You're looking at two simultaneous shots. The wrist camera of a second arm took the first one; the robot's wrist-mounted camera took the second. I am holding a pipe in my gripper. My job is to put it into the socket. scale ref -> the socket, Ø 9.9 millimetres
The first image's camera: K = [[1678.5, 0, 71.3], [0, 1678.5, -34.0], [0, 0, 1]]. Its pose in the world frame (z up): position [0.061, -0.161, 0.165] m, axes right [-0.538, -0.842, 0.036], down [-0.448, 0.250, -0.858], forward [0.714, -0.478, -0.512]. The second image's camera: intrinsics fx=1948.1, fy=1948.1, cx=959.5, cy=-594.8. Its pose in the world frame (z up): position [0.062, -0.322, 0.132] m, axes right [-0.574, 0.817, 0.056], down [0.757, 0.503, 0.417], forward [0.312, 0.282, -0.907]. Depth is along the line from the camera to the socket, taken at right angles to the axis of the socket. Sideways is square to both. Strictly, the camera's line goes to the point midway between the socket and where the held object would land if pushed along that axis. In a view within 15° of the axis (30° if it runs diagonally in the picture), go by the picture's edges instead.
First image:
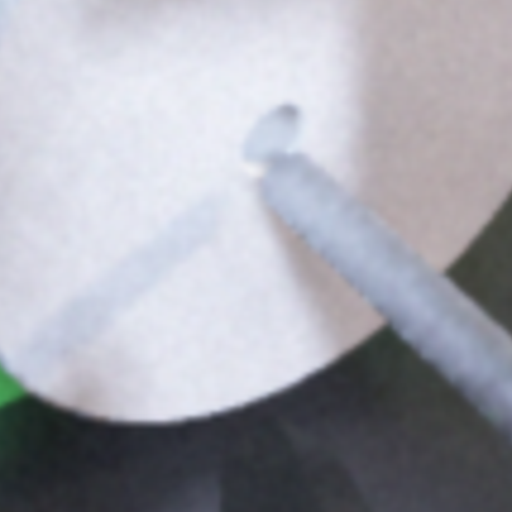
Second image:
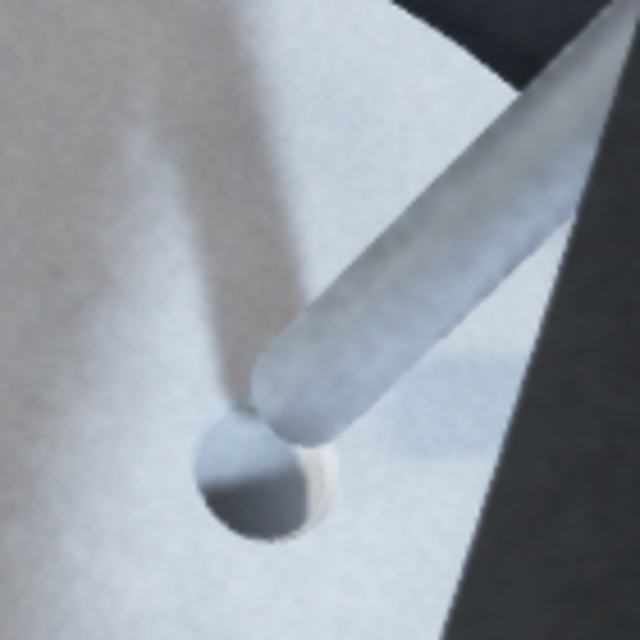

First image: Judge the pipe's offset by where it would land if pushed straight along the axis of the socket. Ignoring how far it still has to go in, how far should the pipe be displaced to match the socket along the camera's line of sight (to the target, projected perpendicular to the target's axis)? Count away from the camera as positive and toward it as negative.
-2.8 mm
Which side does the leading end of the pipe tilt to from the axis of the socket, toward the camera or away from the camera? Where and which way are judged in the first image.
away
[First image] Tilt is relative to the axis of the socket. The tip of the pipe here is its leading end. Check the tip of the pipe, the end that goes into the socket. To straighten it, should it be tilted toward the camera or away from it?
Toward the camera
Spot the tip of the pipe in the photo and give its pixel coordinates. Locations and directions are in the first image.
(288,178)
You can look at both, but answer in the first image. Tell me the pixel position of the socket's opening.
(274,140)
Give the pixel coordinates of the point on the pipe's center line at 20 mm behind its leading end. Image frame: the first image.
(378,264)
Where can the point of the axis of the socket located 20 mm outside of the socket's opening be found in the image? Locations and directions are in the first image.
(374,224)
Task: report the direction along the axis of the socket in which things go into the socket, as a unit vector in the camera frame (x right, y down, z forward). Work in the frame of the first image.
[-0.54, -0.45, 0.71]
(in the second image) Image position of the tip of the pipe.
(304,389)
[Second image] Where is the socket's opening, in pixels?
(266,465)
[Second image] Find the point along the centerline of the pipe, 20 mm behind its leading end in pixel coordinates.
(455,243)
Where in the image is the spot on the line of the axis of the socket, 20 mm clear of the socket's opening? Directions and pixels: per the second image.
(398,299)
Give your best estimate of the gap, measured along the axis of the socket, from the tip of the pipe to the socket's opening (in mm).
3.6
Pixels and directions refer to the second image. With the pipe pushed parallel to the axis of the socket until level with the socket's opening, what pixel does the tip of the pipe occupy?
(281,418)
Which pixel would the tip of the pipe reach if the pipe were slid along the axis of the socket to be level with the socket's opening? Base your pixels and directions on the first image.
(270,164)
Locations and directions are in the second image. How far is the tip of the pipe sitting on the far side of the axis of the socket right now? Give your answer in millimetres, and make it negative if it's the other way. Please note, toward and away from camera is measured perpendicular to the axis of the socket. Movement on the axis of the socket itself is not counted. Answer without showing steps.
+3.7
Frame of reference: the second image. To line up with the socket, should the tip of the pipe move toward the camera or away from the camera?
toward
